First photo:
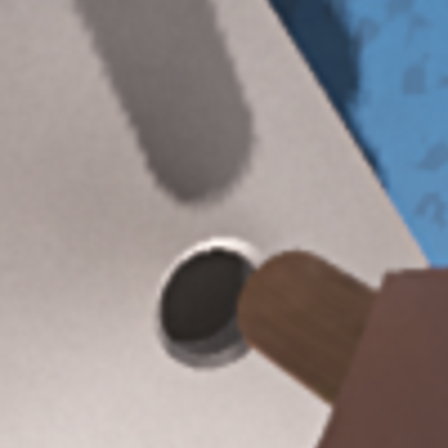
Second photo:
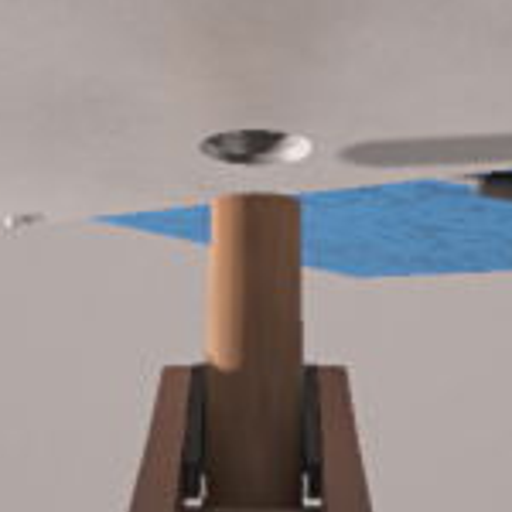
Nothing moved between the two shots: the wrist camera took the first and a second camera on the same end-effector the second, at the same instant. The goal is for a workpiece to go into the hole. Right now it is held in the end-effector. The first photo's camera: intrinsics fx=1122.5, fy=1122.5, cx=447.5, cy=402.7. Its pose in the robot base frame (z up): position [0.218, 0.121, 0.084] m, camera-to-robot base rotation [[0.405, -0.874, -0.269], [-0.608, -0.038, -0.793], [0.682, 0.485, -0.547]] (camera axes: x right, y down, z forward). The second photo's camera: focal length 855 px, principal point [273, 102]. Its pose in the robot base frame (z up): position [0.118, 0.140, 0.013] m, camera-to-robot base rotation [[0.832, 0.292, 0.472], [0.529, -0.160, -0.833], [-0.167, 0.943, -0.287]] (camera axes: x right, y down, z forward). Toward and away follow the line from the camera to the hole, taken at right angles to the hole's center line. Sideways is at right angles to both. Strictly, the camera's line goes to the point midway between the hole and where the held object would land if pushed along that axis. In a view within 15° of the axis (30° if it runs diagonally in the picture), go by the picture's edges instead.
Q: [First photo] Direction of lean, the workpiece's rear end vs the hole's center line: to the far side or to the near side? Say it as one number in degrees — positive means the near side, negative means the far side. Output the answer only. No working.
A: 0
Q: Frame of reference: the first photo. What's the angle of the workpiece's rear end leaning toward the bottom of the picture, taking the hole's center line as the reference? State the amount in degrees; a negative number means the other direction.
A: +1
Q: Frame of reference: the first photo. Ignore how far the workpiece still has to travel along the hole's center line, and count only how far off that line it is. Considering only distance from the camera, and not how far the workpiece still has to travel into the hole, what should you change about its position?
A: Move it closer to the camera
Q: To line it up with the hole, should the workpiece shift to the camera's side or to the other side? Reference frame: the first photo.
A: the camera's side
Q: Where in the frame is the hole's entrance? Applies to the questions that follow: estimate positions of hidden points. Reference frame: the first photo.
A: [217, 305]
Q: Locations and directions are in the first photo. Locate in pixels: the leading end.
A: [289, 304]
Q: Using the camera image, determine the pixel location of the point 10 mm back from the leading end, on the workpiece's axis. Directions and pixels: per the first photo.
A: [332, 333]
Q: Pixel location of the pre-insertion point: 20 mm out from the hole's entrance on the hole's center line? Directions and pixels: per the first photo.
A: [303, 363]
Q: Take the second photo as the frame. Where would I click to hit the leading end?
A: [257, 204]
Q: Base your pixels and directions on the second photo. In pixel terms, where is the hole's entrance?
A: [255, 148]
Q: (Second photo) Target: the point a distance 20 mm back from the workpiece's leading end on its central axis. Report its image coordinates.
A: [255, 337]
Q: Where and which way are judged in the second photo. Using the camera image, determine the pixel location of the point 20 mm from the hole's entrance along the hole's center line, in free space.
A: [254, 281]
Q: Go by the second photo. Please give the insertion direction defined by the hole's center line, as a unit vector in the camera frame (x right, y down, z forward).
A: [0.00, -0.93, 0.36]
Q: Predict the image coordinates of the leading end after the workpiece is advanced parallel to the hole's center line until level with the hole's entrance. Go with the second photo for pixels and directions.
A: [257, 160]
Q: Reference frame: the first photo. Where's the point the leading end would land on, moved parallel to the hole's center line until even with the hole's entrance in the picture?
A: [259, 286]
